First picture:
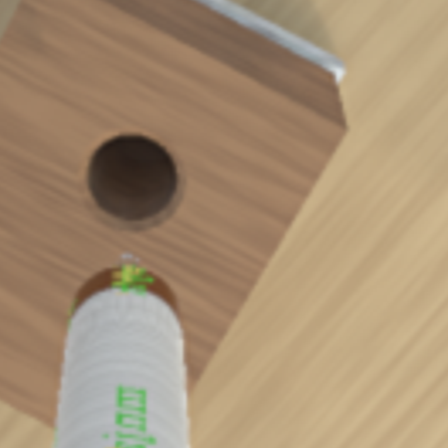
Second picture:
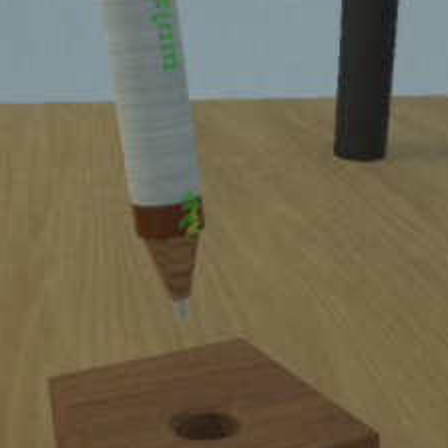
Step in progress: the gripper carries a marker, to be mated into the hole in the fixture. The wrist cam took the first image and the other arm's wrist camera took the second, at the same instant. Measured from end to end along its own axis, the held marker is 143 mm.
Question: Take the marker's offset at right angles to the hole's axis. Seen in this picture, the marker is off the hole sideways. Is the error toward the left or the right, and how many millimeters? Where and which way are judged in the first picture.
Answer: Toward the right, 3 mm

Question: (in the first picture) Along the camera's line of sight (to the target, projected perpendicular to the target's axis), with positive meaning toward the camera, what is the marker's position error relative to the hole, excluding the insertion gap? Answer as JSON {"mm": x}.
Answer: {"mm": -3}

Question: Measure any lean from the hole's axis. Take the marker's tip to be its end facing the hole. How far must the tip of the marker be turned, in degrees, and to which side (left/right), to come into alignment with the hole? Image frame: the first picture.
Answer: 5 degrees, right

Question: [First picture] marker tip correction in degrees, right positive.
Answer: 5
